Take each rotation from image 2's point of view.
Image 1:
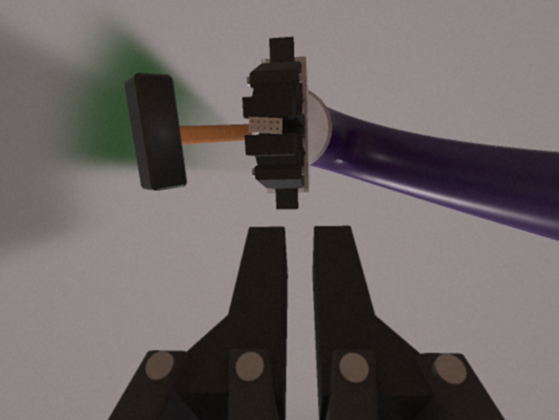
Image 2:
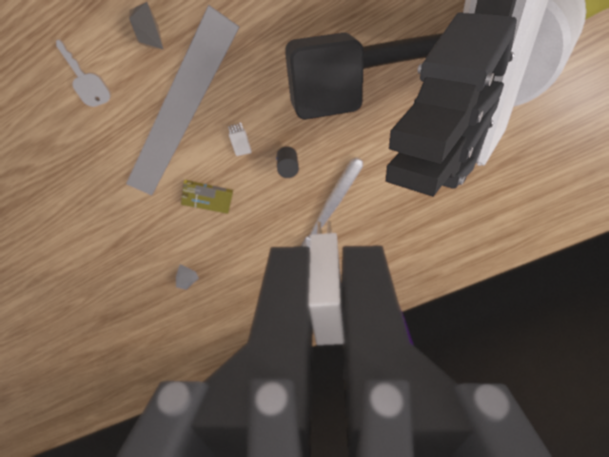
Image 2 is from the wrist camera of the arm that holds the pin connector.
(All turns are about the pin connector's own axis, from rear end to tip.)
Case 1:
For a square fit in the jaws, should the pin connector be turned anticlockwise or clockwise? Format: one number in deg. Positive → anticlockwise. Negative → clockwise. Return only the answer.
-4.8
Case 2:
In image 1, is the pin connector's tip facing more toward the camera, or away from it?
toward
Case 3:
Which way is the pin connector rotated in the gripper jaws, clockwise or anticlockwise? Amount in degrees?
anticlockwise, 4.8°
